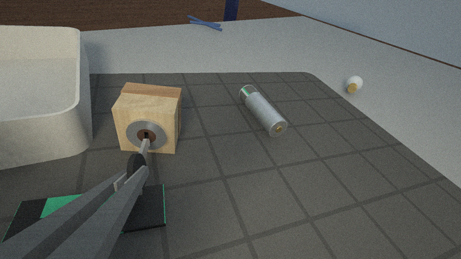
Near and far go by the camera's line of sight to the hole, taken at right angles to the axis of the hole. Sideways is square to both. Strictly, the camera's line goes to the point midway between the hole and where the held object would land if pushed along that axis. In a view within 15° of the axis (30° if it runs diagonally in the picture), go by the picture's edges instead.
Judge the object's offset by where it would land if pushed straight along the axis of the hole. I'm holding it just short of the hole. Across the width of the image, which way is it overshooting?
To the right.
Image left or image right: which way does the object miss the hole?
Image right
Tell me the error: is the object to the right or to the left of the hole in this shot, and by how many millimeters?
To the right, 1.5 millimeters
